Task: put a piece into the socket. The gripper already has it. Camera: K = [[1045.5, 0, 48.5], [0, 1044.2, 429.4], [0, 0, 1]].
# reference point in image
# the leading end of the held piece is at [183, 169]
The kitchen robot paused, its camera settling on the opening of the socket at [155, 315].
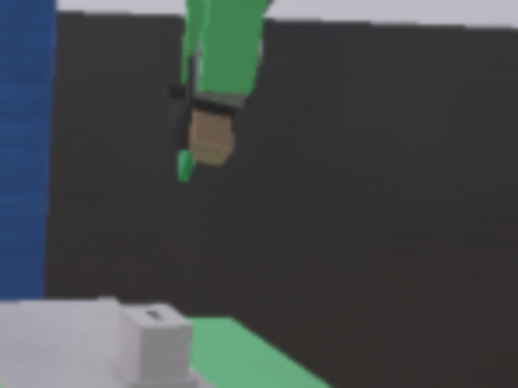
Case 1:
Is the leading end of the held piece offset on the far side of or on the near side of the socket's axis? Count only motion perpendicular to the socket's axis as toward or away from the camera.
Far side
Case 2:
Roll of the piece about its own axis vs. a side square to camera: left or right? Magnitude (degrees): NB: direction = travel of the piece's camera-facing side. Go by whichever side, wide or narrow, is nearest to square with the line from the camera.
Can't tell exactly from this view: probably between 2 degrees left and 43 degrees right. I'd look again from closer, or from another side.
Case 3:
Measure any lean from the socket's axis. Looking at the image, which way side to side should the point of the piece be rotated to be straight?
Right
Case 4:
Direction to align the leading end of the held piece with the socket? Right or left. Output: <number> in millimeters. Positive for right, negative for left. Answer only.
-3.2
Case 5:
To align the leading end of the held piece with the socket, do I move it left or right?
Left
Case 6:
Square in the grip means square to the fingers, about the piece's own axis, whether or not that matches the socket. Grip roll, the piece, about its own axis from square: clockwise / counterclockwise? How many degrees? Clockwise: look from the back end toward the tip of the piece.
Can't tell exactly from this view: somewhere between 11 degrees clockwise and 34 degrees counterclockwise. I'd look again from closer, or from another side.
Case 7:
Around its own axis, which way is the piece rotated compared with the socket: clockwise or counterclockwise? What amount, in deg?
Can't tell exactly from this view: somewhere between 42 degrees clockwise and 3 degrees counterclockwise. I'd look again from closer, or from another side.
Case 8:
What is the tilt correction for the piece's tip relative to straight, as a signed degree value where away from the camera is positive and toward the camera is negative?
-33°
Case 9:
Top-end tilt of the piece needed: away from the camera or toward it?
The top end needs tilting 33° away from the camera.
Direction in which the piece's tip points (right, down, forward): [-0.19, 0.55, 0.81]
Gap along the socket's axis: 28.4 mm
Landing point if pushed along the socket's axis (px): [171, 305]
